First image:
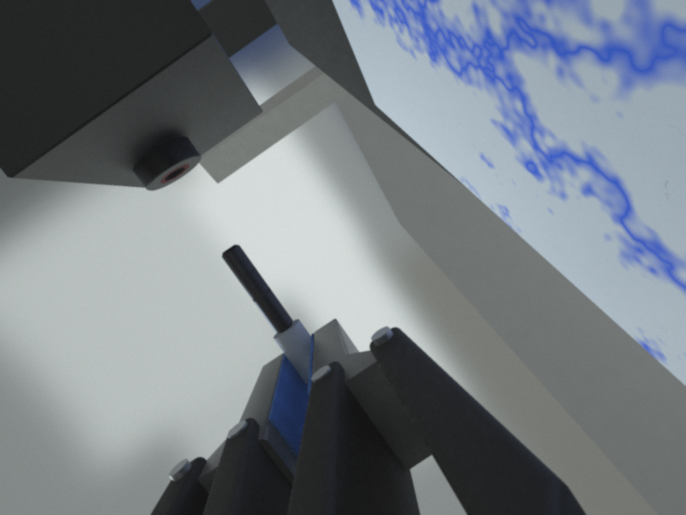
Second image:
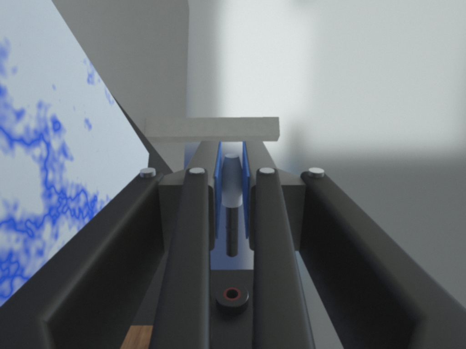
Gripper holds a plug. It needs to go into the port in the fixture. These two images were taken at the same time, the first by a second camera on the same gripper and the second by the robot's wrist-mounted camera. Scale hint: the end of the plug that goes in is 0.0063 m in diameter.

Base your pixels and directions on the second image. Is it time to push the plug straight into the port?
Yes. It's lined up and straight, so slide it straight in.
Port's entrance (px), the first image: x=175, y=173
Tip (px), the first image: x=228, y=248
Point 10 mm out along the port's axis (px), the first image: x=196, y=202
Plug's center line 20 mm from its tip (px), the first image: x=267, y=302
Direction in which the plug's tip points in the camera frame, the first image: [-0.56, -0.82, -0.13]
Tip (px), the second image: x=231, y=254
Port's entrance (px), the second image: x=232, y=293
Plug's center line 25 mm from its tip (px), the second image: x=231, y=212
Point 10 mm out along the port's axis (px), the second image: x=231, y=279
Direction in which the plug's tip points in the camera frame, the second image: [0.00, 0.93, 0.37]
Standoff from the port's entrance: 26.4 mm
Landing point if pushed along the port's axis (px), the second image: x=232, y=293
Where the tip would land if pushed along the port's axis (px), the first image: x=174, y=174
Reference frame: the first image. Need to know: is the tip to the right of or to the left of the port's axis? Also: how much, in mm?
0.2 mm left
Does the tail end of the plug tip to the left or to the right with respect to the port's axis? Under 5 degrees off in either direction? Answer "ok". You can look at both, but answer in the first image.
ok
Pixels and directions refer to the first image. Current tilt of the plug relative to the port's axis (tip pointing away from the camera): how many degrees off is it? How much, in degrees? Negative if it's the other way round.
0
